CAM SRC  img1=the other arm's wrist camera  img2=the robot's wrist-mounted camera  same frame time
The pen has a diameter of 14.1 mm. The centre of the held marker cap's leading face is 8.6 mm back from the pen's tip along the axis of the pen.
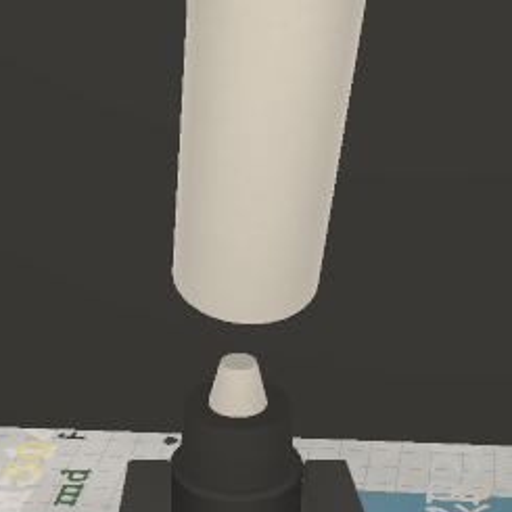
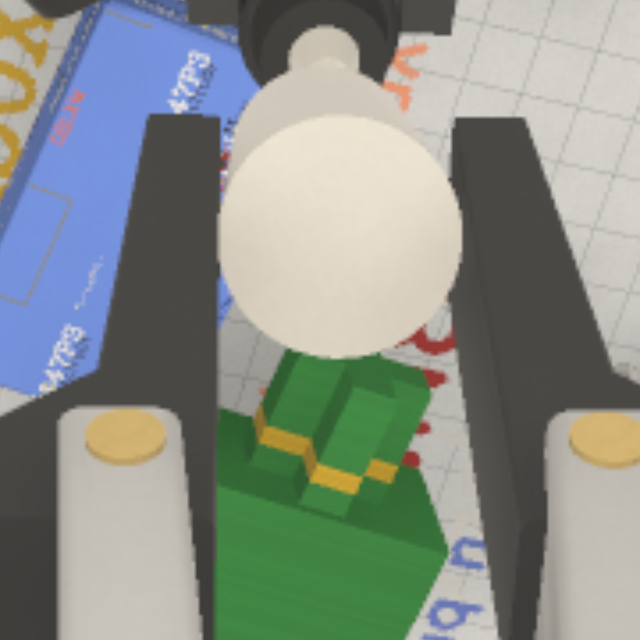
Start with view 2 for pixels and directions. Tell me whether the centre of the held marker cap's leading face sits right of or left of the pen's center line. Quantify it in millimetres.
left, 1.9 mm

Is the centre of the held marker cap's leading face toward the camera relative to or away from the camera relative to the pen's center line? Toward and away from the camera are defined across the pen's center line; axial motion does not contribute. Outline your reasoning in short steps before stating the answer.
View 2: leading end at [322, 155], pen at [328, 78]
View 1: leading end at [245, 277], pen at [238, 361]
Let g be the gap along the axis, d the offset away from view 2's camera, and s the offset to the right in view 2
s ≈ -1.9 mm
In view 2 it looks 6.9 mm out along the axis: 0.33 g + 0.94 d + 0.01 s = 6.9
In view 1 it looks 9.8 mm out along the axis: 0.88 g + 0.46 d - 0.14 s = 9.8
Solving: g = 8.6 mm, d = 4.4 mm
Answer: away

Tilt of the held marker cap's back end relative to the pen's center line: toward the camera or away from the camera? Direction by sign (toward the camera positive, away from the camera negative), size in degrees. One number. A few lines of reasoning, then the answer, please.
Leading end at [322, 155]
50 mm back along its center line: [338, 230]
If it were straight, that would be at [365, 402]
The difference has a component of 163.3 px toward the camera
At about 12.67 px/mm, that's 163.3 / 12.67 = 12.9 mm
Its back end leans asin(12.9 / 50) = 15° that way, so its leading end points away from the camera
Answer: 15
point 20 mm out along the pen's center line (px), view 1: [242, 198]
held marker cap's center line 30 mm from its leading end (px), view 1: [271, 38]
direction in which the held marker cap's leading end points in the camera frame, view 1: [-0.04, 0.63, 0.77]
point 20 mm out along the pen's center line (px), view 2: [342, 152]
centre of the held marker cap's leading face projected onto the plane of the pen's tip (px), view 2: [316, 124]
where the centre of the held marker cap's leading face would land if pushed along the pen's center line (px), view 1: [243, 342]

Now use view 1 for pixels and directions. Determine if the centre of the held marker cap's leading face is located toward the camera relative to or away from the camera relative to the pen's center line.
away

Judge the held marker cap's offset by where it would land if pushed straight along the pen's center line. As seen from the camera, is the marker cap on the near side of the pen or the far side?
far
